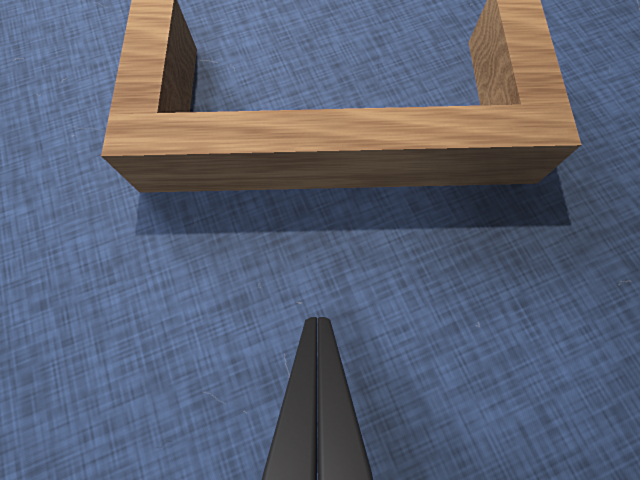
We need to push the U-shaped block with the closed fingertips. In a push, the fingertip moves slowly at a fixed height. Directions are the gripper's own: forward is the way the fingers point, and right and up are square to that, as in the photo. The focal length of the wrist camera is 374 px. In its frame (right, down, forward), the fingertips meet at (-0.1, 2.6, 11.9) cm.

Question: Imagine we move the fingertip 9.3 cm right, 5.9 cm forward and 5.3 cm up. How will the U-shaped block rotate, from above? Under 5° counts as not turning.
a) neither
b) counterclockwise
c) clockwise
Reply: b

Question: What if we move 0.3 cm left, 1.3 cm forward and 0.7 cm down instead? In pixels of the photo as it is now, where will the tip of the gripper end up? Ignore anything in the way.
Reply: (308, 311)
